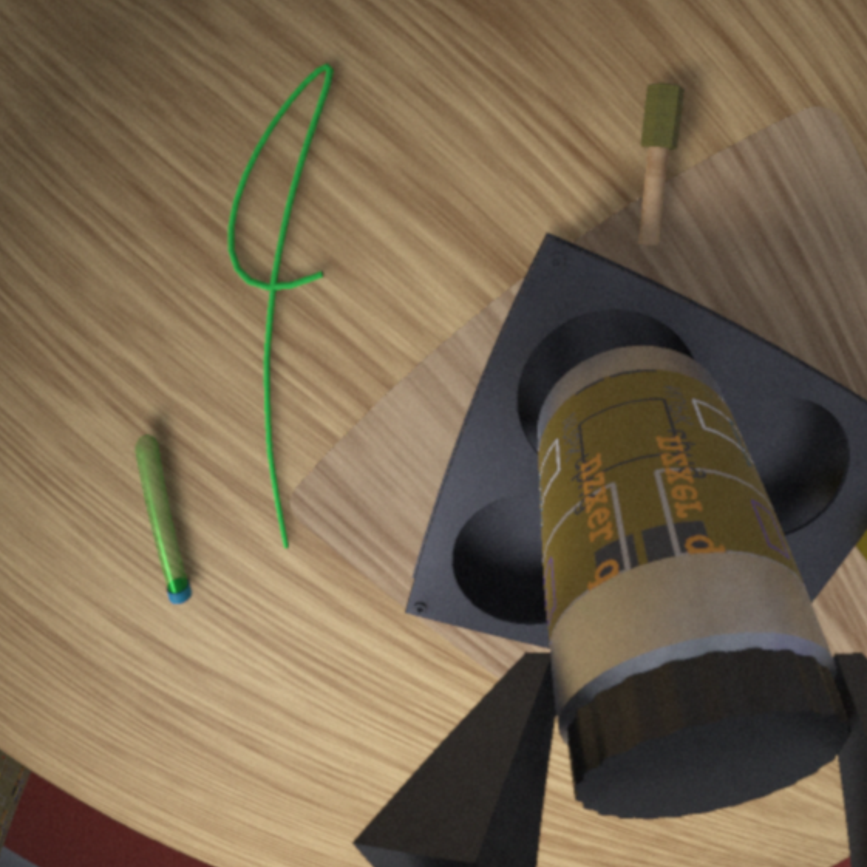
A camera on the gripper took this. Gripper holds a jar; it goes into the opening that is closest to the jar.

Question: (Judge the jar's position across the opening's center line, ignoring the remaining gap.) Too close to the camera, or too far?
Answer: Too far.

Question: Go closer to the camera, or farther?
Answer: Closer.

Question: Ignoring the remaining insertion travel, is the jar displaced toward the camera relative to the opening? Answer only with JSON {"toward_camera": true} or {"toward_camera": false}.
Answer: {"toward_camera": false}

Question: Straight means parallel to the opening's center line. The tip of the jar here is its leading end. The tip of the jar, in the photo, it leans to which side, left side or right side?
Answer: right

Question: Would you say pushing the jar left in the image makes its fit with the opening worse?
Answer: No

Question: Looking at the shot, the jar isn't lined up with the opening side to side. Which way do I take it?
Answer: Left

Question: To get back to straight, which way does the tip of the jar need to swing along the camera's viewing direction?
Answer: Away from the camera

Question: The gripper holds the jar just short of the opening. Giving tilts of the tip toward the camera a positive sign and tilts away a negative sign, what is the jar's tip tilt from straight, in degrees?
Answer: +13°

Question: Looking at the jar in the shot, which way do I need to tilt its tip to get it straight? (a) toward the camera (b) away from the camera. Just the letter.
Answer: b
